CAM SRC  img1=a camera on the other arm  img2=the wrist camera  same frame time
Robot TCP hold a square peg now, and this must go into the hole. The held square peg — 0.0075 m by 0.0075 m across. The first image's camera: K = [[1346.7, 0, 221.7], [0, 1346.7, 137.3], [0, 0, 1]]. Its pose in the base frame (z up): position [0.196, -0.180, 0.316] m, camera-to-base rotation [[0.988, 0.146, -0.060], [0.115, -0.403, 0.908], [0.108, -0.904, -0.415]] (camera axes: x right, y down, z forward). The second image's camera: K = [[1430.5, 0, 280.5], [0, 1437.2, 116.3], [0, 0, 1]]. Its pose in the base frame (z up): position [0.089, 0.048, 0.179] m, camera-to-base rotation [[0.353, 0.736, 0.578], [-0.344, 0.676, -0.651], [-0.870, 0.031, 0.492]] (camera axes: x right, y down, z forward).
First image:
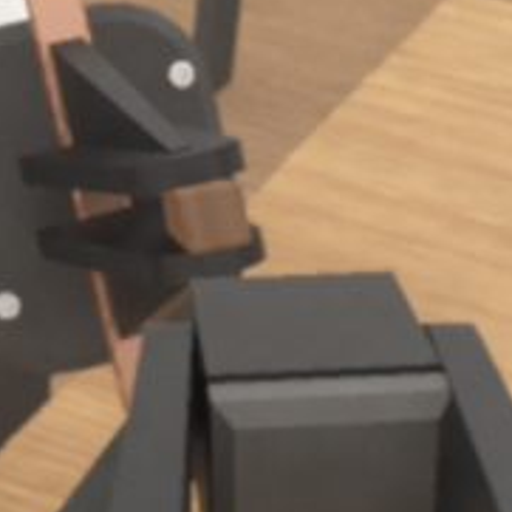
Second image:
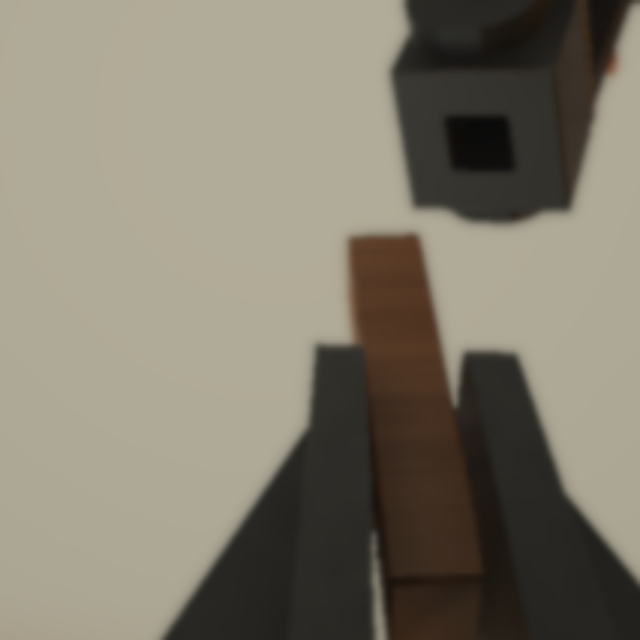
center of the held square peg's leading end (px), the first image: [216, 218]
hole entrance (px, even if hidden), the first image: [289, 364]
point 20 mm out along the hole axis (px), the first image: [263, 278]
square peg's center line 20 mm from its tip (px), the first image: [202, 212]
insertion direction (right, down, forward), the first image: [0.10, 0.32, -0.94]
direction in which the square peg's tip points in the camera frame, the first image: [0.10, -0.02, -1.00]
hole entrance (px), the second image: [479, 144]
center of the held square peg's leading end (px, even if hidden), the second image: [383, 262]
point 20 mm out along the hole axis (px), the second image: [443, 242]
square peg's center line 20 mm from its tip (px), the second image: [402, 389]
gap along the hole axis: 29.9 mm
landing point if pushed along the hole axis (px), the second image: [447, 112]
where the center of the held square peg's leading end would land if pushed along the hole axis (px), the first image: [245, 335]
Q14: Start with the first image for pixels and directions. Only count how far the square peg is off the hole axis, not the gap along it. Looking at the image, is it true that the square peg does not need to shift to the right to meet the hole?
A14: No
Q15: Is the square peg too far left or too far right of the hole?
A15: left
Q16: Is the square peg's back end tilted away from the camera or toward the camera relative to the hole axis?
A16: away
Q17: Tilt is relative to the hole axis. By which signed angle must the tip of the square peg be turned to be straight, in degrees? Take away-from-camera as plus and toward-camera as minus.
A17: +19°
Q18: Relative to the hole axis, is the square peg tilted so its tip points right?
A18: yes
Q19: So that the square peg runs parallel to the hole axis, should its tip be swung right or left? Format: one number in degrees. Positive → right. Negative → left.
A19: -5
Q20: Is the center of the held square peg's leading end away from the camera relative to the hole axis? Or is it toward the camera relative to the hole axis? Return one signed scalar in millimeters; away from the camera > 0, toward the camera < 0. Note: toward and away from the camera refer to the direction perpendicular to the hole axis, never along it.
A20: -4.4
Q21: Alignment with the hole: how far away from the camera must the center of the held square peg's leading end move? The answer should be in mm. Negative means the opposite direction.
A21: 4.4
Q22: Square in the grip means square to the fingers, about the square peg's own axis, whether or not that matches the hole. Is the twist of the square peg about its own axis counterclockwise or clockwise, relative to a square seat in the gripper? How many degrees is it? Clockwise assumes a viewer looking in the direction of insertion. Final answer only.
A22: 2° counterclockwise
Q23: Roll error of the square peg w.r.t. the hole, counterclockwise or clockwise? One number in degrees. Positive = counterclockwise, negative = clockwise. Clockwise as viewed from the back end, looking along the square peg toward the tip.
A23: -9
